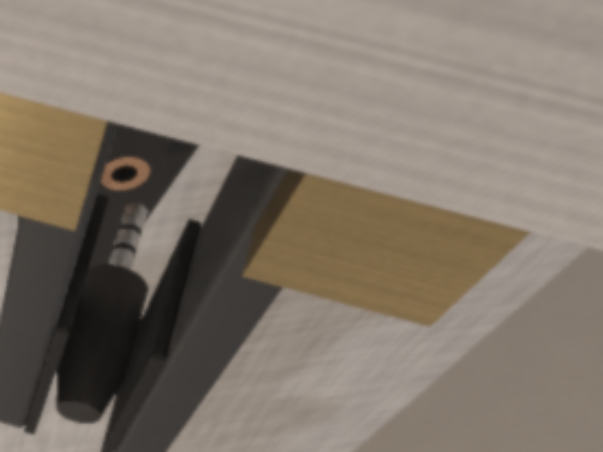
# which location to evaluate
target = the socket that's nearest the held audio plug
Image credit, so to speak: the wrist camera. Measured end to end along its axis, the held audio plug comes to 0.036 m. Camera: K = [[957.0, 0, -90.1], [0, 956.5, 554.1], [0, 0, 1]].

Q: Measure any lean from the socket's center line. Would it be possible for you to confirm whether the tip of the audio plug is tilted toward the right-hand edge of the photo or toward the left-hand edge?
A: It is tilted toward the right-hand edge.

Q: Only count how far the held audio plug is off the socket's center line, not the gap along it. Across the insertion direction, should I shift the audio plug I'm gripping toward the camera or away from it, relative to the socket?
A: I should shift it toward the camera.

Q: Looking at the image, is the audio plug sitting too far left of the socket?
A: No

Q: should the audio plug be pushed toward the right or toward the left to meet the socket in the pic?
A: toward the left
